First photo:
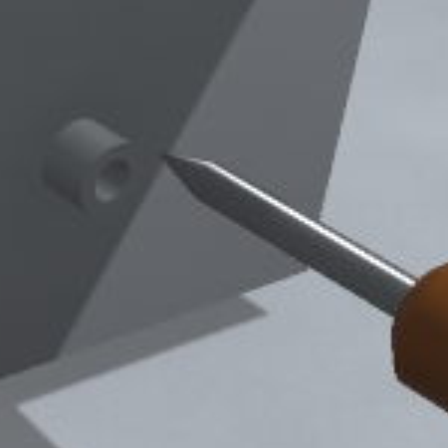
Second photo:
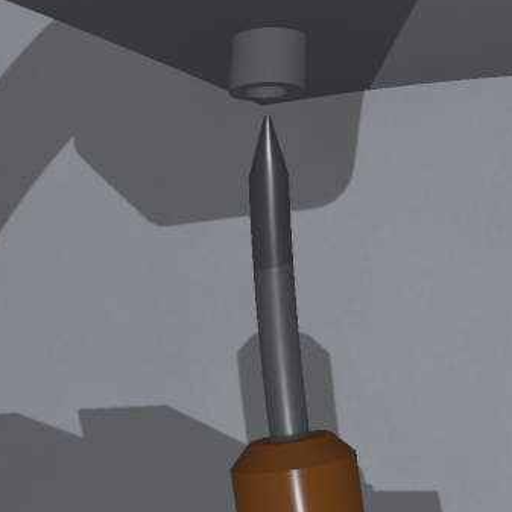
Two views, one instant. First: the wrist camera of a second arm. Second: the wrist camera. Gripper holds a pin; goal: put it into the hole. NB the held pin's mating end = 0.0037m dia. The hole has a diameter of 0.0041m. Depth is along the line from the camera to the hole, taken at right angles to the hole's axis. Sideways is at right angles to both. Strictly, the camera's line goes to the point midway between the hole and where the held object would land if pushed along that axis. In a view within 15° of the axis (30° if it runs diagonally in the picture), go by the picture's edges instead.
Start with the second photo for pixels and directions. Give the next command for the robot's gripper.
Swing the pin's tail end 3° left, pivoting on its leading end. Shift the pin 4.3 mm to the far side. Then push it straight in.
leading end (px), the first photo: (162, 154)
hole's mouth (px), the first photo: (112, 180)
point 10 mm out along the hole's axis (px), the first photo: (190, 230)
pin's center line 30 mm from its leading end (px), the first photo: (437, 316)
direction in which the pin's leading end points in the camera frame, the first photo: [-0.61, -0.47, 0.64]
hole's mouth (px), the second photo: (266, 92)
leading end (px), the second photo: (267, 116)
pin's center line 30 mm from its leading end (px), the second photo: (292, 451)
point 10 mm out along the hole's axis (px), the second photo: (264, 196)
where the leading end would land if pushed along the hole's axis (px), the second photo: (268, 79)
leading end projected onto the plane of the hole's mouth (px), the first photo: (136, 138)

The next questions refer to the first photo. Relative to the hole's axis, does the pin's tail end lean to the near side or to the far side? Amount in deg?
far side, 3°

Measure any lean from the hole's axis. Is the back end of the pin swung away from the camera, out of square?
Yes
